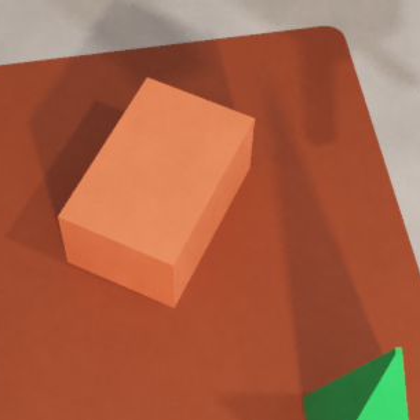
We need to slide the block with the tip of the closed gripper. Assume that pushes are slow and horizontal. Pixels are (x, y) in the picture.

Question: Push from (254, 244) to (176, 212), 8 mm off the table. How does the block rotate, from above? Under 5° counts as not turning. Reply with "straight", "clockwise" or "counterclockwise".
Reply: straight
